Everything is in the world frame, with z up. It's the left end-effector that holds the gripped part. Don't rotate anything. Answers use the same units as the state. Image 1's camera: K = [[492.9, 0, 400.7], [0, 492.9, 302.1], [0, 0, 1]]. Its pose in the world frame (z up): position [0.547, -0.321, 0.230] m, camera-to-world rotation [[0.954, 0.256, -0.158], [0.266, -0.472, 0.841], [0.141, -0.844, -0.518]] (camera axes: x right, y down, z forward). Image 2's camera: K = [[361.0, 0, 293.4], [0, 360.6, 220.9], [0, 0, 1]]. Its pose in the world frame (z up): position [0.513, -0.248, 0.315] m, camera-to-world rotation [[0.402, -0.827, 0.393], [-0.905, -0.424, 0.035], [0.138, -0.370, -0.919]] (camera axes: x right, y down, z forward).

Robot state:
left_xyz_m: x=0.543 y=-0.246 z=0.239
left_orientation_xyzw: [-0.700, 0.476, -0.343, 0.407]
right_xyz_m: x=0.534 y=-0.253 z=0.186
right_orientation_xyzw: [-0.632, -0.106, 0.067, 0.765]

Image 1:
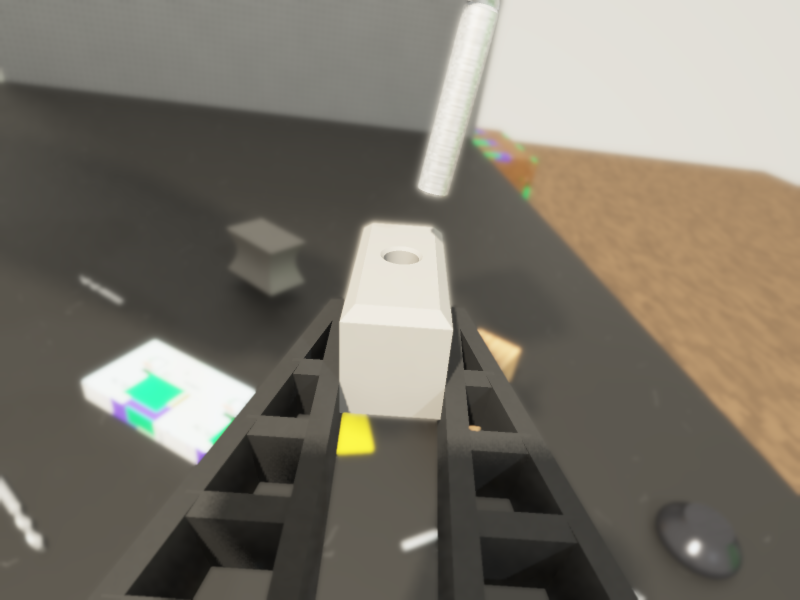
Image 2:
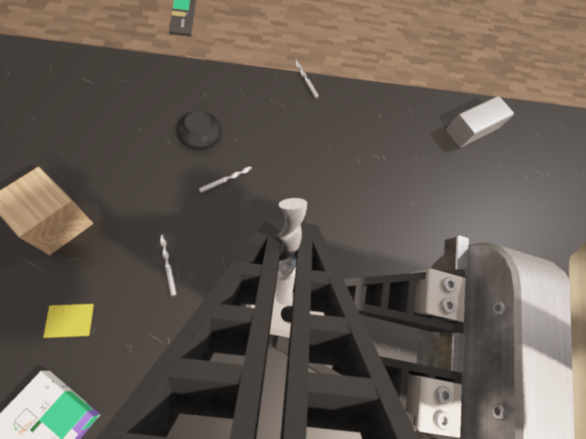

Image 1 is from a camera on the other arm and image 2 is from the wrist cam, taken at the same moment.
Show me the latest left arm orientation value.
[-0.700, 0.476, -0.343, 0.407]
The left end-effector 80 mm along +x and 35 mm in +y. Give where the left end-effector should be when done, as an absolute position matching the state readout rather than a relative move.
x=0.623 y=-0.211 z=0.239
